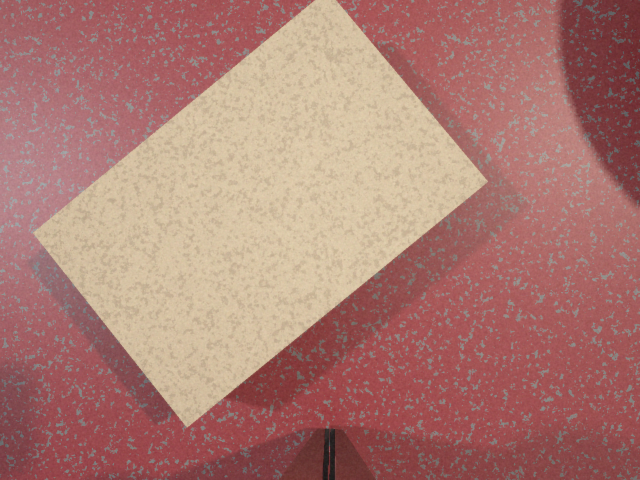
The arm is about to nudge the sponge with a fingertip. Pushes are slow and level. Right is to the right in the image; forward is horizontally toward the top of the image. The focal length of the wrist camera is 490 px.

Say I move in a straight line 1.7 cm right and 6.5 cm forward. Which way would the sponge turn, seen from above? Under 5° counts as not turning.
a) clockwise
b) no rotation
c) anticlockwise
c

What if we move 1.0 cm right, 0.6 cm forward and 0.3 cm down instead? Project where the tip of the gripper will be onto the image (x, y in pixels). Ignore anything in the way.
(360, 411)

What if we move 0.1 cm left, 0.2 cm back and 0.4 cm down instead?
(326, 435)
